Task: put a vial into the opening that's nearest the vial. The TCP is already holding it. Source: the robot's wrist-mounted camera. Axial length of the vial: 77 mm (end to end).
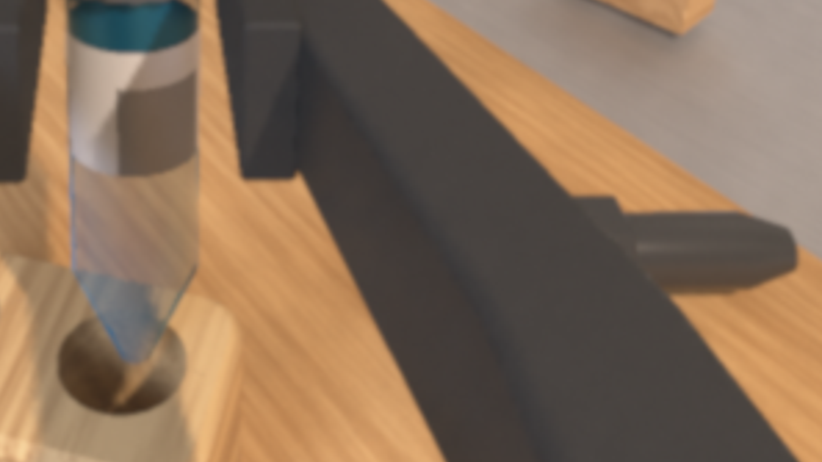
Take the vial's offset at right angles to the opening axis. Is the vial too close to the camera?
No.
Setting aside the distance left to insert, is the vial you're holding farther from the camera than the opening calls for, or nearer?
Farther
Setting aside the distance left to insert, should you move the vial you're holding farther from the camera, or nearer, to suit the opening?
Nearer
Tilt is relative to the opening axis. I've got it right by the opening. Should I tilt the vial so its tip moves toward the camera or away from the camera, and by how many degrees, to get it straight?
Tip away from the camera, 6°
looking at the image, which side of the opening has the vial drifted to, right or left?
right
